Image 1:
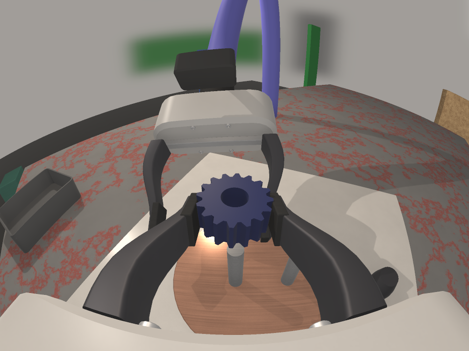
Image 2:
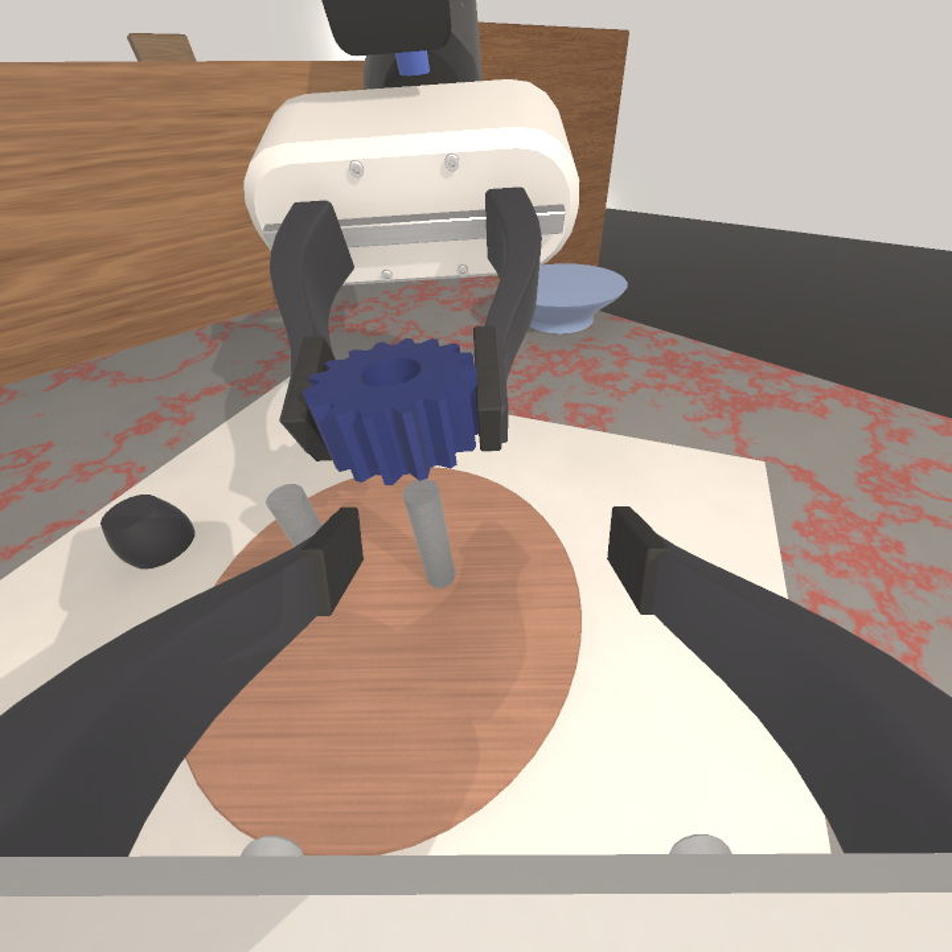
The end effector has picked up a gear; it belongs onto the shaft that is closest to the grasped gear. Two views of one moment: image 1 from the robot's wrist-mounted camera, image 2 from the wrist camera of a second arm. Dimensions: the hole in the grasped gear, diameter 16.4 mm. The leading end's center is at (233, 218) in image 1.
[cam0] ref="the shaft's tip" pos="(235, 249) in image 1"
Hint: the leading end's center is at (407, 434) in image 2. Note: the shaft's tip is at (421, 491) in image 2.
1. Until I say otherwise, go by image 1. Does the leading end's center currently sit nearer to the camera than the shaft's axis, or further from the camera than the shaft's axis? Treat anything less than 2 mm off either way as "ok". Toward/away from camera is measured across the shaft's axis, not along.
Further
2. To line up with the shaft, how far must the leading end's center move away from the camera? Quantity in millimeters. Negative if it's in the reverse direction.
-4
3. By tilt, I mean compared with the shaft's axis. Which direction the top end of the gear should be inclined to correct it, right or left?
It should be inclined to the left.
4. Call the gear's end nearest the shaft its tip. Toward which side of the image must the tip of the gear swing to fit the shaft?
Right
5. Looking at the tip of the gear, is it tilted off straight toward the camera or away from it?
Away
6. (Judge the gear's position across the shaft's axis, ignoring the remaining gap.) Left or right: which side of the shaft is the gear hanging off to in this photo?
left
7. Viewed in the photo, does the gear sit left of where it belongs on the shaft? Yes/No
Yes
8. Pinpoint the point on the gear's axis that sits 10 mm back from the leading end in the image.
(234, 208)
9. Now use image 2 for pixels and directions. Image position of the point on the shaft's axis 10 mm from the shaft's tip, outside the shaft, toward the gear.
(416, 471)
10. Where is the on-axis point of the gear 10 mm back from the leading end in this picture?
(399, 404)
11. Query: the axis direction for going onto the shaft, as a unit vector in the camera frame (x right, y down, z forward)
[0.05, 0.72, 0.69]
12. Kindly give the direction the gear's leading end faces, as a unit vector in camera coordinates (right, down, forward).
[0.08, 0.76, 0.65]
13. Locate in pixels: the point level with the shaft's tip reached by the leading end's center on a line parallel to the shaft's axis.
(423, 500)
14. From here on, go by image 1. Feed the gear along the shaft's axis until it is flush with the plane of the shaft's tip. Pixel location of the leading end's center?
(234, 244)
